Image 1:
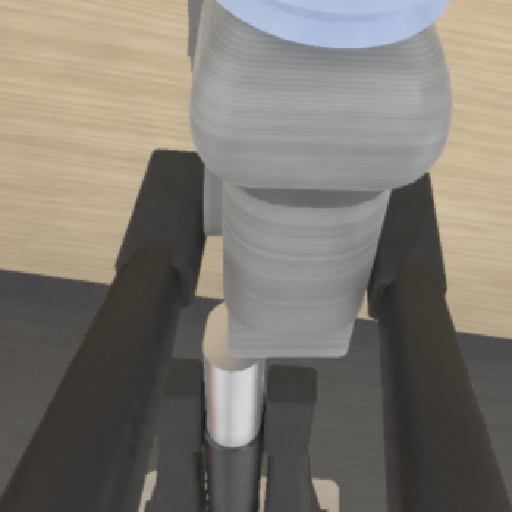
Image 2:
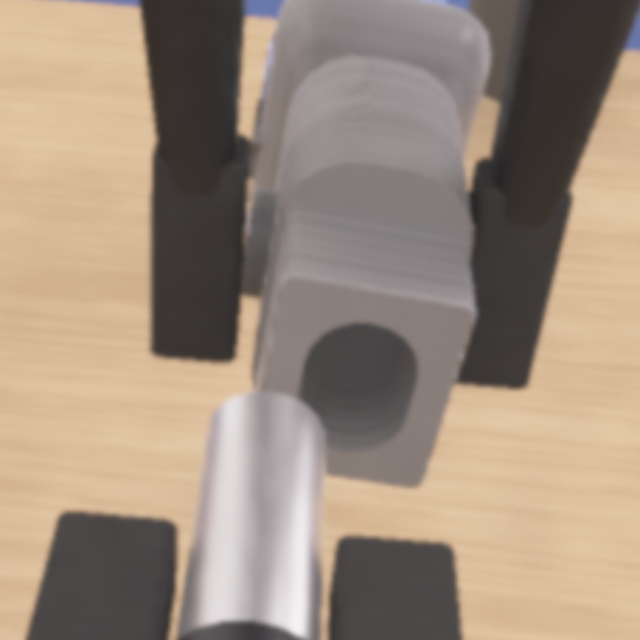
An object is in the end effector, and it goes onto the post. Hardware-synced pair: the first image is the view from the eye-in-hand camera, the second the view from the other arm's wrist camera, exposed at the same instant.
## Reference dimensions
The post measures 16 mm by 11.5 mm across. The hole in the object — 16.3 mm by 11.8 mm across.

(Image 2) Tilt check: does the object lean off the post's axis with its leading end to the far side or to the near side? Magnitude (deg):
1° to the far side
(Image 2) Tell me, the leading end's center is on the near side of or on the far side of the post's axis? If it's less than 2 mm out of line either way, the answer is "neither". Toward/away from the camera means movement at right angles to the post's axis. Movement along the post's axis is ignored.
neither
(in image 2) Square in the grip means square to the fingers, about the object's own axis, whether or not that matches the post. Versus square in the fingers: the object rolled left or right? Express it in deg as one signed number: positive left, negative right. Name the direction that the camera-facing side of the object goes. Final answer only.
-5
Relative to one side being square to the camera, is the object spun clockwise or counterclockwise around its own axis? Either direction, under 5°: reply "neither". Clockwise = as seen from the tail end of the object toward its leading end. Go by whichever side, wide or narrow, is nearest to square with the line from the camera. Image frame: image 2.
counterclockwise
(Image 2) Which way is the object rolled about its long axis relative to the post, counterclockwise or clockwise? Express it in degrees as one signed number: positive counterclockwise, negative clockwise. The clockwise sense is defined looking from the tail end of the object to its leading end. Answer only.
5
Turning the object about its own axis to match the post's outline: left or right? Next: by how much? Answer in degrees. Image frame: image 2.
5° left
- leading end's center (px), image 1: (286, 297)
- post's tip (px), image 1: (235, 333)
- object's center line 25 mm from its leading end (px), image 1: (297, 199)
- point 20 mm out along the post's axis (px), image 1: (236, 266)
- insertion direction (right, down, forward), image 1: [-0.11, 0.72, 0.68]
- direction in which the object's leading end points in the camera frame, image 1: [-0.11, 0.71, 0.70]
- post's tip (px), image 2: (263, 461)
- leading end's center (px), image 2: (356, 390)
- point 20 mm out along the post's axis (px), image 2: (273, 348)
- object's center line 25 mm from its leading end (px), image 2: (357, 265)
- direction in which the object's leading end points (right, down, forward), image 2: [-0.03, 0.70, -0.72]
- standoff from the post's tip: 13.0 mm
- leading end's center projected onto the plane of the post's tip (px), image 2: (356, 466)
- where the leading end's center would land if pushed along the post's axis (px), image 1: (282, 338)
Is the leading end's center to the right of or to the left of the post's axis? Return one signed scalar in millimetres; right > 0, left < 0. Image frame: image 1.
8.9
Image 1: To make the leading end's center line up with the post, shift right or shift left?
left
